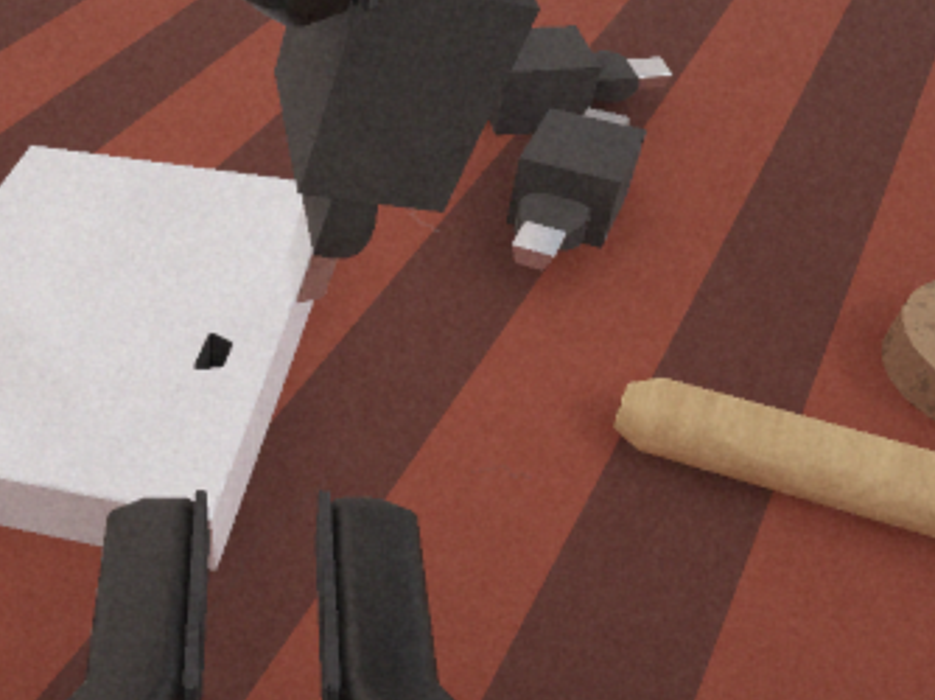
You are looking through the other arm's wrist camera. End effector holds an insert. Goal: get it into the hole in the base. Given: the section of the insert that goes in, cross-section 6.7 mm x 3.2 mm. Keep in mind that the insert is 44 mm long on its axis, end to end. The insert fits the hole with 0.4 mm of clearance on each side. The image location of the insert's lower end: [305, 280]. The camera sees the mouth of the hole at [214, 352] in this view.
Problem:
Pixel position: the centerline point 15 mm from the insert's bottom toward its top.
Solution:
[351, 150]

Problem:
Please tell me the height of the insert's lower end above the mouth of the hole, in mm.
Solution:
28

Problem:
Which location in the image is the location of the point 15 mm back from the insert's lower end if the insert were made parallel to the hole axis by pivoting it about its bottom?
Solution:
[307, 138]

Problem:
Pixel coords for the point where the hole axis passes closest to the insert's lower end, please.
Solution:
[199, 161]

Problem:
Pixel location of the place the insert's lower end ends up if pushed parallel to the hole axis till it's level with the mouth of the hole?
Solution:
[301, 472]

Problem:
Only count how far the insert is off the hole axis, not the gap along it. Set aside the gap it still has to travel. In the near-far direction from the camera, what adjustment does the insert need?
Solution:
Move it farther from the camera.

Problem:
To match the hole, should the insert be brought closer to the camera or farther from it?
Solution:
Farther

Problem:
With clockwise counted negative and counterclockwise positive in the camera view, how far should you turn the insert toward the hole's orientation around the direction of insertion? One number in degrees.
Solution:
-22°

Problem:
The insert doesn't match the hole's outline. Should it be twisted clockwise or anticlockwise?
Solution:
clockwise

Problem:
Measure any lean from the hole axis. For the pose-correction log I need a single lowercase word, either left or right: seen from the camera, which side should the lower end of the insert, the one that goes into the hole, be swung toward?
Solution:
right

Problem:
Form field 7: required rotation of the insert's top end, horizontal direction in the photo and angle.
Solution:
Left, 14°

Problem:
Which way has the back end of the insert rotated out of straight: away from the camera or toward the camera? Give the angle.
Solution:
Toward the camera, 5°

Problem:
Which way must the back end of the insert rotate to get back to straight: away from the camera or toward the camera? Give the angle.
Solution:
Away from the camera, 5°
